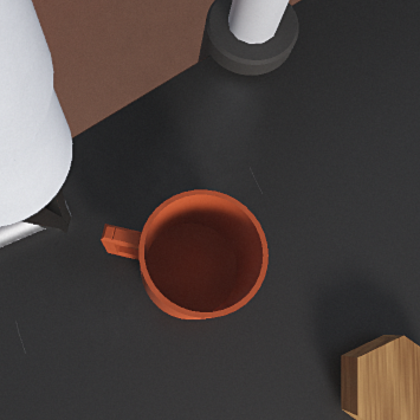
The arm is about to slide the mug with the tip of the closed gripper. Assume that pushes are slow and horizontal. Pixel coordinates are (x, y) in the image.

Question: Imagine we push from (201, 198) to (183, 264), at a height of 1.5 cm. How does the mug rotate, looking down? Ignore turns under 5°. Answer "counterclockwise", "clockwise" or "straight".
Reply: straight
